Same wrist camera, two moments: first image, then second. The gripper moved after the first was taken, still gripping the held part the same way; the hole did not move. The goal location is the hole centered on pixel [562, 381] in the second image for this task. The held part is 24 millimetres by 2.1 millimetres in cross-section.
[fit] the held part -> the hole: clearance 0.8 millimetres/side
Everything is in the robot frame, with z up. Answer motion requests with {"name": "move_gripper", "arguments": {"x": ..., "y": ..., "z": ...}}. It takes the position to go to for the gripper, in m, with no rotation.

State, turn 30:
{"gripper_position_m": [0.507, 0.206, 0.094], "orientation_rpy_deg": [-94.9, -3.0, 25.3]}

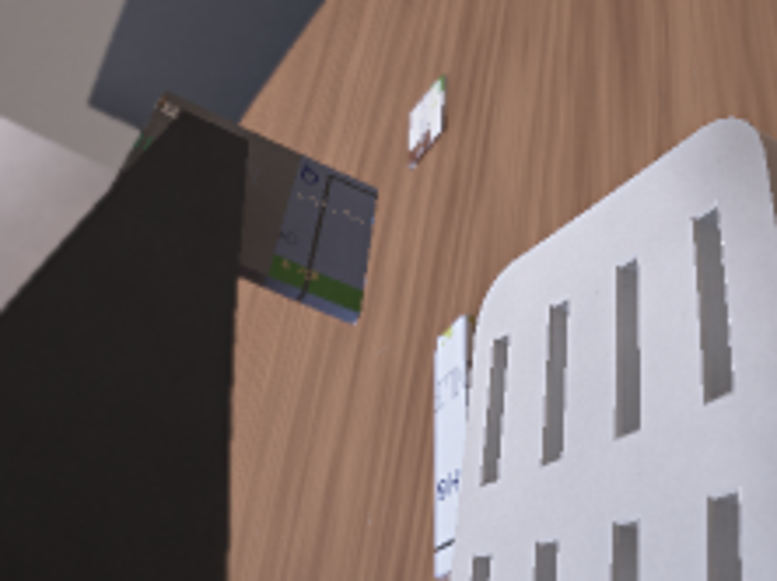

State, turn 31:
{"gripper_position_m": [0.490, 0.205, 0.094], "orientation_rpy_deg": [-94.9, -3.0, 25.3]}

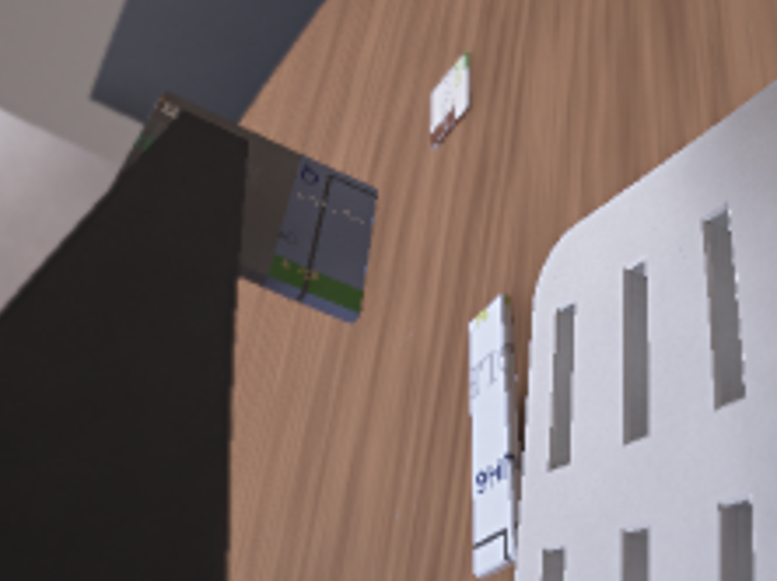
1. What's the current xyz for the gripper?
[0.490, 0.205, 0.094]

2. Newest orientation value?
[-94.9, -3.0, 25.3]

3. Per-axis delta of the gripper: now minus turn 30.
[-0.017, -0.001, 0.000]

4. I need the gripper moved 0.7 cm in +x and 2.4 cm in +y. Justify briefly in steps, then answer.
Now at [0.490, 0.205, 0.094]
Move by [0.007, 0.024, 0.000]
x: 0.490 + 0.007 = 0.497
y: 0.205 + 0.024 = 0.229
z: 0.094 + 0.000 = 0.094
So: {"name": "move_gripper", "arguments": {"x": 0.497, "y": 0.229, "z": 0.094}}

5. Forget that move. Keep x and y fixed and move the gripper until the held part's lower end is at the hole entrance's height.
{"name": "move_gripper", "arguments": {"x": 0.490, "y": 0.205, "z": 0.059}}
